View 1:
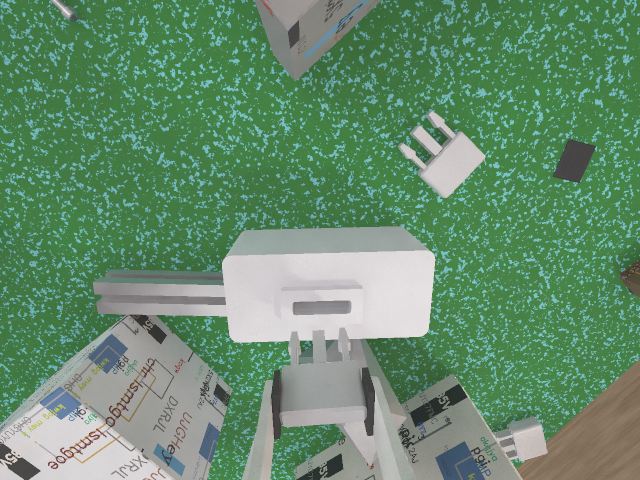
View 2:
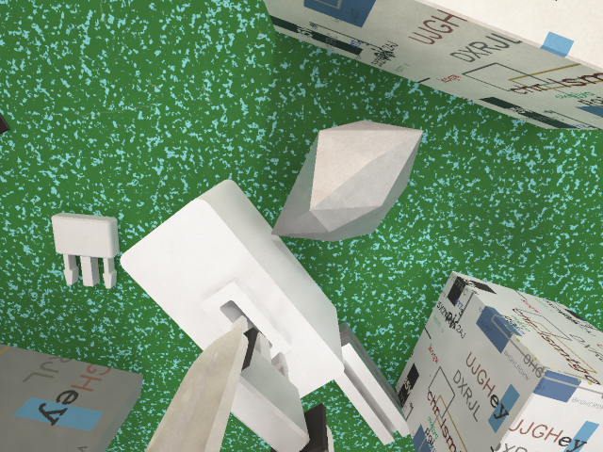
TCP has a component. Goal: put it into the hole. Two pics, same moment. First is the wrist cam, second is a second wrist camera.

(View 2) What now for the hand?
Tilt the component's back end 8° left and 11° farther from the camera, pivoting on its leading end. Twist it 4° clockwise, as seen from its back end. Move the component 6 mm left and 4 mm farther from the camera. Then guide it straight in.
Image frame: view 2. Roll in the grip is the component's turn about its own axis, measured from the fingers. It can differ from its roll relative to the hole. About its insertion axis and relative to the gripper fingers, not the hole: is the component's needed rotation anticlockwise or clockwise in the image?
clockwise
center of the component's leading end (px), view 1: (318, 334)
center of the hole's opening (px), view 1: (322, 307)
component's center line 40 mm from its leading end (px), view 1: (323, 416)
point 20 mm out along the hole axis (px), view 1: (324, 330)
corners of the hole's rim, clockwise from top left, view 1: (292, 301), (351, 300), (351, 313), (292, 315)
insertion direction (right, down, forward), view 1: [-0.03, -0.30, 0.95]
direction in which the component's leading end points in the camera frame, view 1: [-0.02, -0.51, 0.86]
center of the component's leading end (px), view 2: (258, 340)
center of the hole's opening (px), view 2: (246, 327)
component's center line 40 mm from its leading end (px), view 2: (262, 418)
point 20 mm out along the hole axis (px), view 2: (235, 360)
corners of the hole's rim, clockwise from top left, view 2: (218, 307), (231, 298), (273, 346), (260, 354)
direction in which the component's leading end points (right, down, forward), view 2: [-0.18, -0.15, 0.97]
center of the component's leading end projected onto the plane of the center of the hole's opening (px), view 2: (262, 322)
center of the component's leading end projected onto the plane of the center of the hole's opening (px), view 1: (317, 320)
